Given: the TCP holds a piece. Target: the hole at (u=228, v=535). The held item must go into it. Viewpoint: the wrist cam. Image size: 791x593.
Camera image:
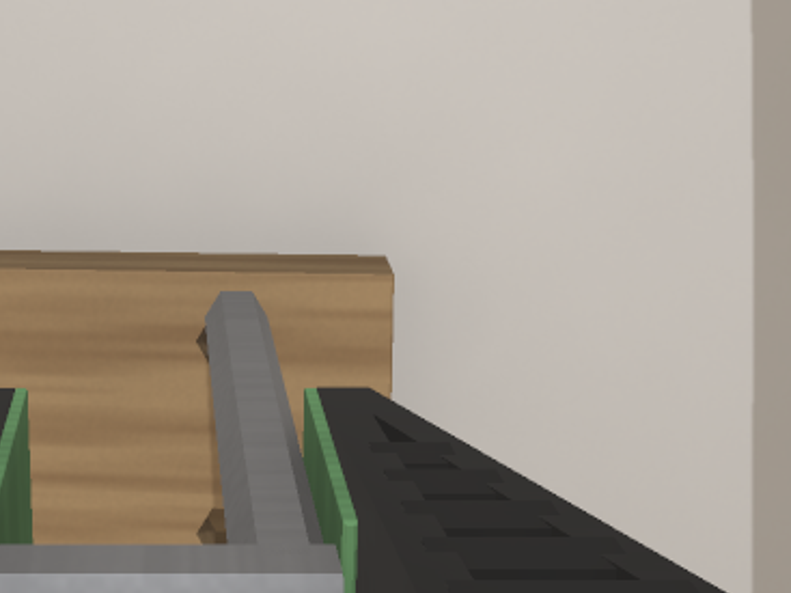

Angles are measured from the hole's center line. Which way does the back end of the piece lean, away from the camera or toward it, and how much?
Away from the camera, 5 degrees.
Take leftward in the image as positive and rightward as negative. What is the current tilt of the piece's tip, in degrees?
6°
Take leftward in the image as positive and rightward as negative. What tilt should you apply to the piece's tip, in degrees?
-6°
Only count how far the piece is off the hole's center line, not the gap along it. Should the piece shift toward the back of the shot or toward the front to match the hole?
Toward the back
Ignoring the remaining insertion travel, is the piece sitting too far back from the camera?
No.
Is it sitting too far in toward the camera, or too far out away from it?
Too far in toward the camera
